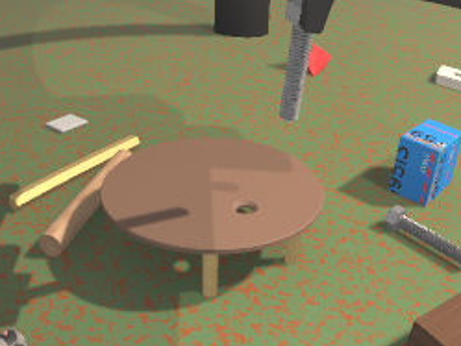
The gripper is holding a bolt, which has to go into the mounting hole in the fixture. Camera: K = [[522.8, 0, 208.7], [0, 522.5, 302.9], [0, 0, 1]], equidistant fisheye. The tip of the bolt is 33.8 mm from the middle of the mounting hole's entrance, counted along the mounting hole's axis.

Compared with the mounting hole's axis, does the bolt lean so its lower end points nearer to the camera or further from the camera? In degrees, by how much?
17° further
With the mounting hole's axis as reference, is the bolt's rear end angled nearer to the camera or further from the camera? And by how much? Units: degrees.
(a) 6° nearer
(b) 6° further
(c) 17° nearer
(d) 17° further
c
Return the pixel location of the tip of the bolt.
(288,115)
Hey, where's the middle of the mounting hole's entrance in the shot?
(245,207)
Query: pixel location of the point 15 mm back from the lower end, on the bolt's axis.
(295,76)
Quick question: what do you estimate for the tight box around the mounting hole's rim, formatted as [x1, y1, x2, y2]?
[235, 202, 254, 212]
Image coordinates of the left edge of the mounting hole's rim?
(235,206)
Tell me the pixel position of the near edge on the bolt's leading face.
(288,121)
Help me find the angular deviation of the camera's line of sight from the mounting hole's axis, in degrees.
58
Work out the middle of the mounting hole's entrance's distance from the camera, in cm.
17.7 cm
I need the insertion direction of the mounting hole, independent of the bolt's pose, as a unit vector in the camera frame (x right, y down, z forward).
[-0.01, 0.74, 0.67]
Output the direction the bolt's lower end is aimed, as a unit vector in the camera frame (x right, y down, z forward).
[-0.02, 0.50, 0.87]
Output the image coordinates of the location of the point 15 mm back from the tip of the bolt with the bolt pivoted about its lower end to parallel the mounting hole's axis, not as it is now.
(292,69)
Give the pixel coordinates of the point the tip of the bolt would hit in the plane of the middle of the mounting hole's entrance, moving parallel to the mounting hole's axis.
(279,208)
